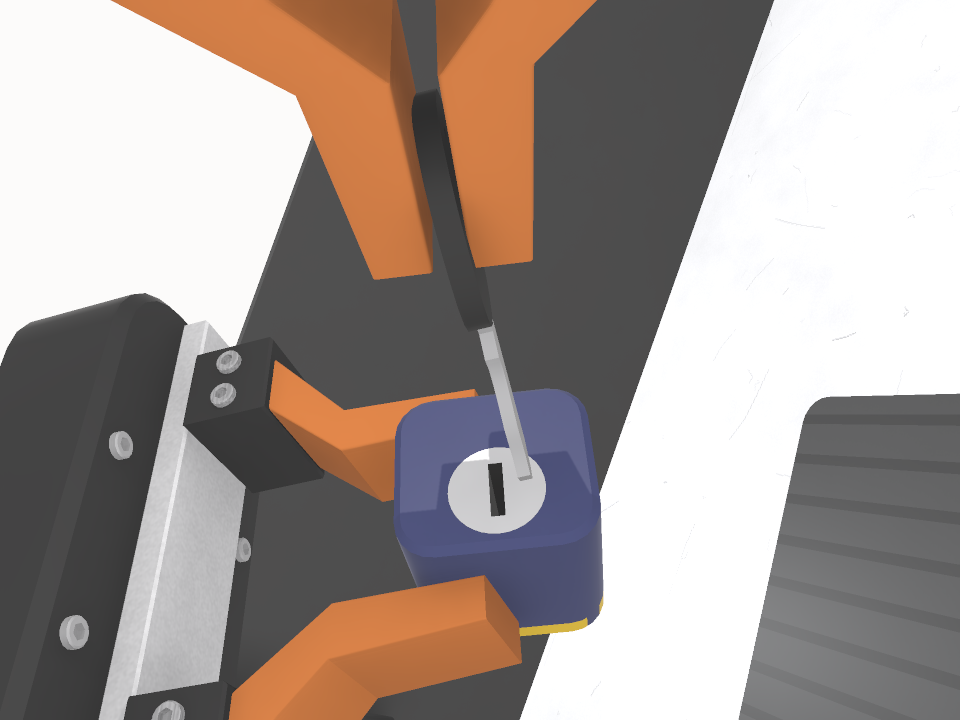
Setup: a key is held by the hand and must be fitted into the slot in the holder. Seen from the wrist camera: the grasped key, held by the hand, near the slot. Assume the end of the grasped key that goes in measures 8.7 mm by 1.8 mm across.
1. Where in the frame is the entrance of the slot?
(496, 489)
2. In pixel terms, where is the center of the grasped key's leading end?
(525, 473)
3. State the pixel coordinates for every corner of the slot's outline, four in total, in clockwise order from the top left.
(487, 464), (501, 462), (505, 515), (491, 516)
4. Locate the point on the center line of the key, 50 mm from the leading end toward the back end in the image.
(438, 154)
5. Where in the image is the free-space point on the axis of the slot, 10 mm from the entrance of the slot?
(489, 452)
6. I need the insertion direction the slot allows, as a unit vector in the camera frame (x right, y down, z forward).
[0.12, 0.62, 0.77]
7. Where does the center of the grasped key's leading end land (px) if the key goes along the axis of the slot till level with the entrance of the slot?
(527, 485)
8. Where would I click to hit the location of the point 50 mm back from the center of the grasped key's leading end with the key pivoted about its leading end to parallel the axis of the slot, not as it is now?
(485, 218)
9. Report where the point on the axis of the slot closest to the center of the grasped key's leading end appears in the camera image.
(494, 477)
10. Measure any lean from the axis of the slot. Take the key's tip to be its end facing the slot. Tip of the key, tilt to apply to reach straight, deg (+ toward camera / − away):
-18°
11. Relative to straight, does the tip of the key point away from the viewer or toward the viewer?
toward
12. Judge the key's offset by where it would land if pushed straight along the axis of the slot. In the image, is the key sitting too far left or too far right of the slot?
Right
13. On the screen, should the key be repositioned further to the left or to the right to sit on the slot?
It should be repositioned further to the left.
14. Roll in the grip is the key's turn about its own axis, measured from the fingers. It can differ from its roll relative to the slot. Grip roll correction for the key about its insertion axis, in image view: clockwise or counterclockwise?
clockwise
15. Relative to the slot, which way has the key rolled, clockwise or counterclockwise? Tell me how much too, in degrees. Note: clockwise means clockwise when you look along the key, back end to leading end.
counterclockwise, 4 degrees
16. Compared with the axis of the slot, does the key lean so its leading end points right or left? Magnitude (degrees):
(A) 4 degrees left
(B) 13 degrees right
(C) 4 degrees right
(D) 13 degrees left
C
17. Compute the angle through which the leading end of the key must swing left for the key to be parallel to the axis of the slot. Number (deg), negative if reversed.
4
